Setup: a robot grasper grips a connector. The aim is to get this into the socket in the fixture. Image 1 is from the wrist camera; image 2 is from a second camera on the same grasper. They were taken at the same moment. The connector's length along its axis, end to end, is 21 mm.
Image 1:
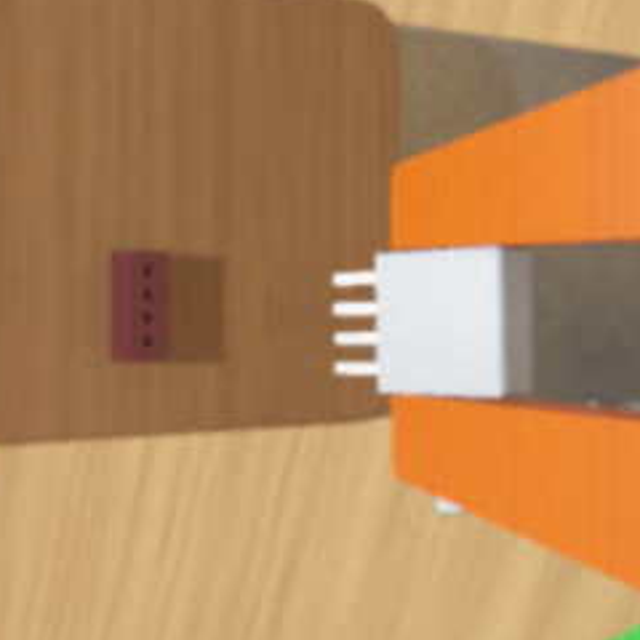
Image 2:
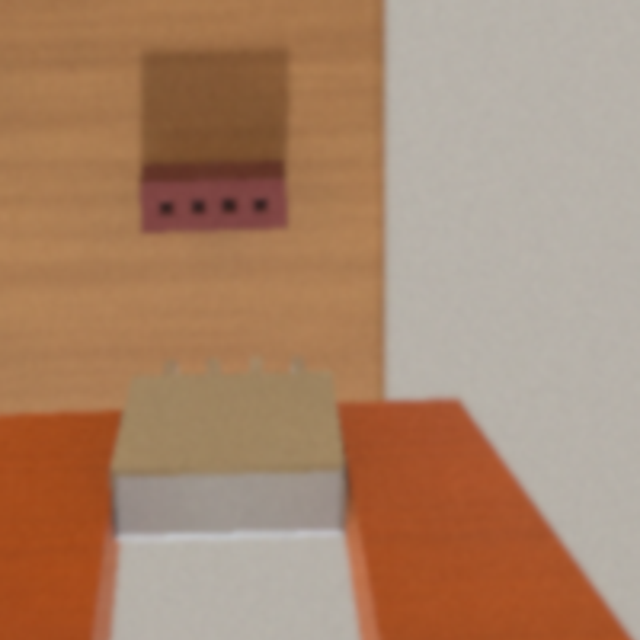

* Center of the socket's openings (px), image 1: [149, 306]
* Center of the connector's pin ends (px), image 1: [338, 323]
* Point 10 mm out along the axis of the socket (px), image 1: [192, 307]
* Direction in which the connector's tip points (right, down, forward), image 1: [-0.65, 0.03, 0.76]
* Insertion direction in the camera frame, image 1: [-0.57, 0.00, 0.82]
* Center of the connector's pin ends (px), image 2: [234, 363]
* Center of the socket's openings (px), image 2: [213, 206]
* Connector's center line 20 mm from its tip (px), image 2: [228, 495]
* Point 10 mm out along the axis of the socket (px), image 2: [214, 249]
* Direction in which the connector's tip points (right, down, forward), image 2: [-0.01, -0.13, 0.99]
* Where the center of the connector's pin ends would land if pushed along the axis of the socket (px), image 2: [228, 187]
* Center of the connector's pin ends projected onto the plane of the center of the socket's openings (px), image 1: [163, 317]

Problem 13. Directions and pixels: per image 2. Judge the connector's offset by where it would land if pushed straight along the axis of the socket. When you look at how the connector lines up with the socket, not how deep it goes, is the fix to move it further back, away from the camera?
Yes

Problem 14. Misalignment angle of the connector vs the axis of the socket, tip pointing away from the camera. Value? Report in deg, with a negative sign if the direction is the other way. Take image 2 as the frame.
6

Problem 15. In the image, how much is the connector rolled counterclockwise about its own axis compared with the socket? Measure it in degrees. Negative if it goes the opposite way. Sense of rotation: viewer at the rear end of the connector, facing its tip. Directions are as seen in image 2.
0
